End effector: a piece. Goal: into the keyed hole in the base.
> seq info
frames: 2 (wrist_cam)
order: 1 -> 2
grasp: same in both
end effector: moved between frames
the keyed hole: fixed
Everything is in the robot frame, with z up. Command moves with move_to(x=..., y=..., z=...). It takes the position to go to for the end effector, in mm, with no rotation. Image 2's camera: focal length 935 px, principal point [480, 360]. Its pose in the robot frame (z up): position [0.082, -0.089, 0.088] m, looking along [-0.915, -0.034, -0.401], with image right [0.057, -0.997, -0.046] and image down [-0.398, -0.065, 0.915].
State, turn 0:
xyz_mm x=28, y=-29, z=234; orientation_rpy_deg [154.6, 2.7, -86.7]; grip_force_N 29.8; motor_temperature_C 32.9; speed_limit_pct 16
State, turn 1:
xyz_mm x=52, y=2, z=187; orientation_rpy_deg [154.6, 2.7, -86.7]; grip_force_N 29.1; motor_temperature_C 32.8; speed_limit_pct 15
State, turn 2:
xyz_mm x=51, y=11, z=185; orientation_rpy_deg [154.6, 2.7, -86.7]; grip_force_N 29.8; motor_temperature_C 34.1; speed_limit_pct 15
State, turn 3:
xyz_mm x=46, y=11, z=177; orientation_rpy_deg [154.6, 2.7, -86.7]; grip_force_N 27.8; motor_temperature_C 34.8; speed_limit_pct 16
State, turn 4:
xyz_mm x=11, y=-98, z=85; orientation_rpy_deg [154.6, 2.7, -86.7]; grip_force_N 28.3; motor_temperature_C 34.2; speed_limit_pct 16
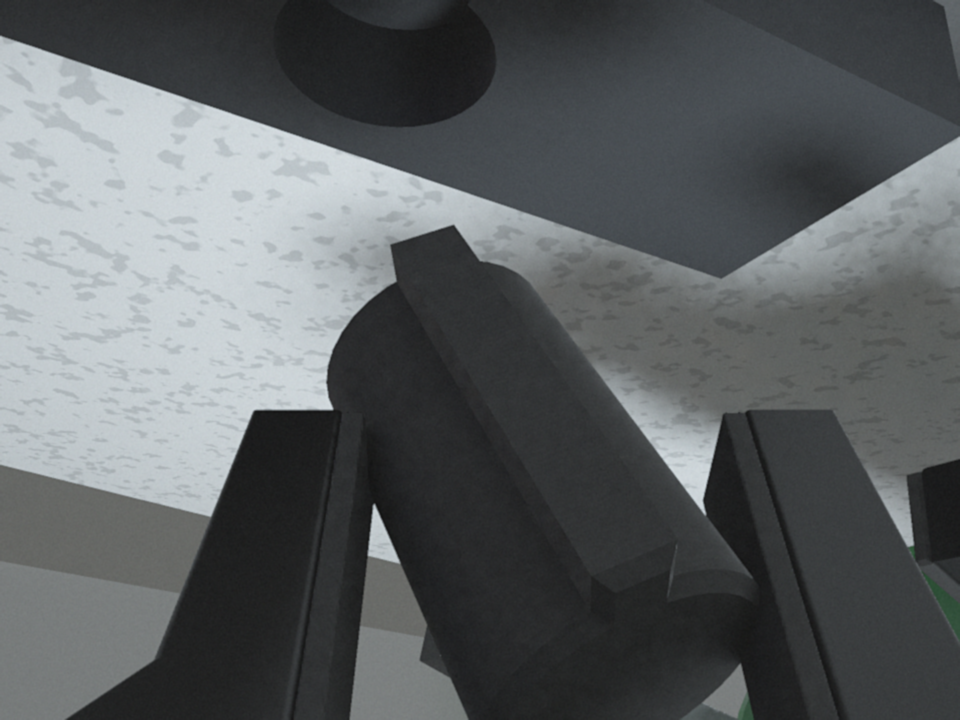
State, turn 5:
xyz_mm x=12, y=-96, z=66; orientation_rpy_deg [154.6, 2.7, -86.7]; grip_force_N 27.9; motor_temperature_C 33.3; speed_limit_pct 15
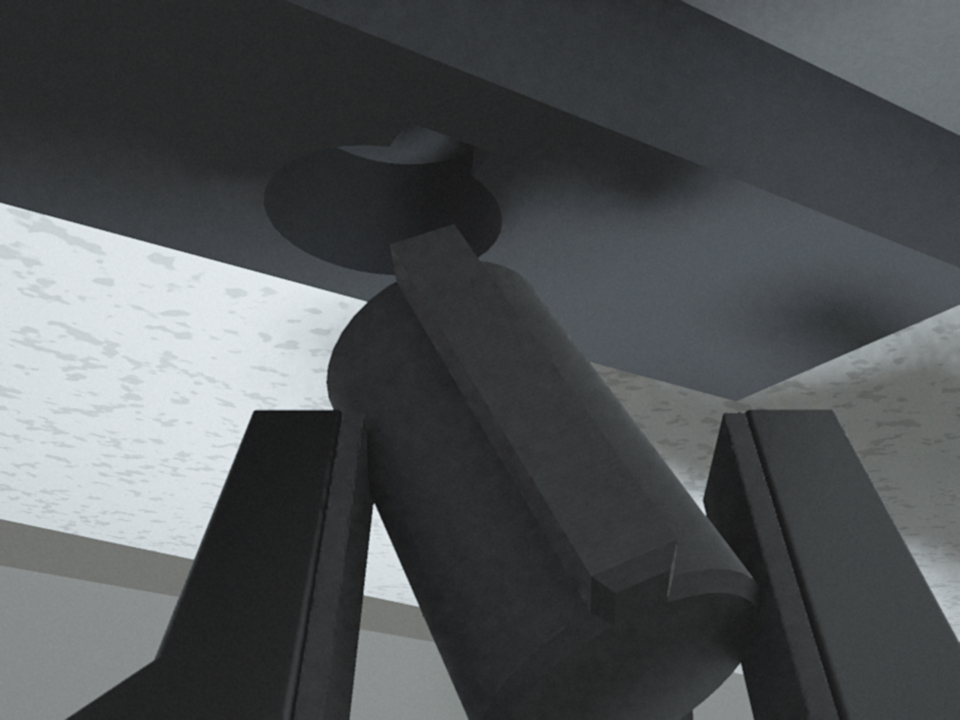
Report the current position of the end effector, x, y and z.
x=12, y=-96, z=66
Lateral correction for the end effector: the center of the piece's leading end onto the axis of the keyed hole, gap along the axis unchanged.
move_to(x=8, y=-90, z=66)
